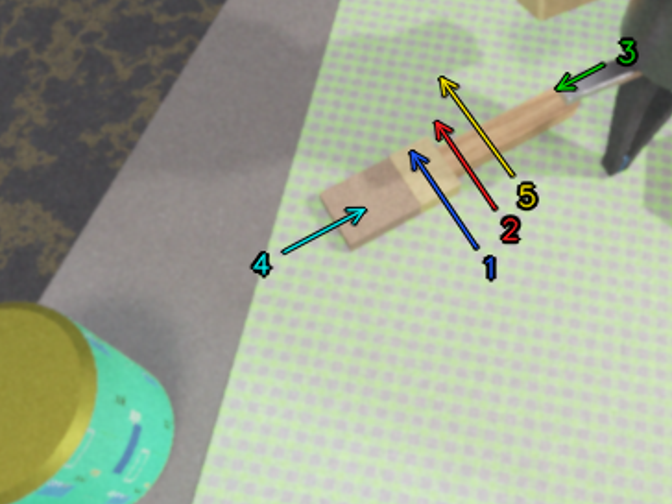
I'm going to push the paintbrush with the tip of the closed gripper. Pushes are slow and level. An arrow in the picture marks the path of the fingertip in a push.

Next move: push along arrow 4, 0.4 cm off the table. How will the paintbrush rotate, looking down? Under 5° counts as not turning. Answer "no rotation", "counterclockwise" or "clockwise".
no rotation

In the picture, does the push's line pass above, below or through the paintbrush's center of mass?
Through it

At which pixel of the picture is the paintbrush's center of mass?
(443, 165)

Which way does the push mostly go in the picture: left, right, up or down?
right
